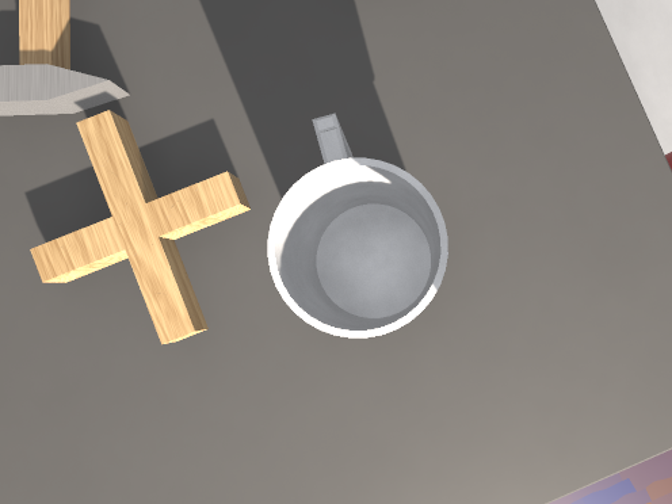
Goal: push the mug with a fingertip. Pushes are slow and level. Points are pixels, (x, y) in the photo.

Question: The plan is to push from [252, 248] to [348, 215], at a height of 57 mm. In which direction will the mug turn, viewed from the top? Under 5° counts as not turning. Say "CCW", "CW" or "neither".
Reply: CW
